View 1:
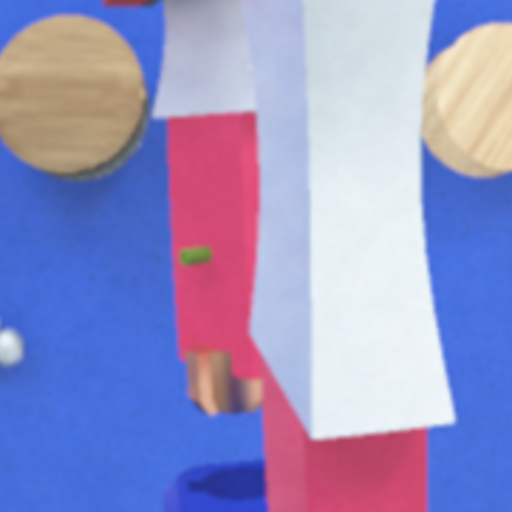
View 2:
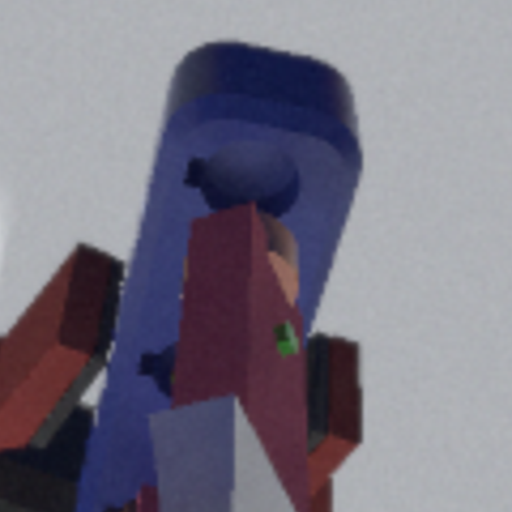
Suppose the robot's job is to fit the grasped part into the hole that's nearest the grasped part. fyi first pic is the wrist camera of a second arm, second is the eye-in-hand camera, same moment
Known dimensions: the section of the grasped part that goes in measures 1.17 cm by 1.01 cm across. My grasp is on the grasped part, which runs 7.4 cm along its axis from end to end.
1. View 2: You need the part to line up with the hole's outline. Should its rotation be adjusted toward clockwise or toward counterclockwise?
It should be adjusted toward clockwise.
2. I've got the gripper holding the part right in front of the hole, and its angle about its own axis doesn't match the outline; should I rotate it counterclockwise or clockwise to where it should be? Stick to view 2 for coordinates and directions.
Rotate it 33° clockwise.
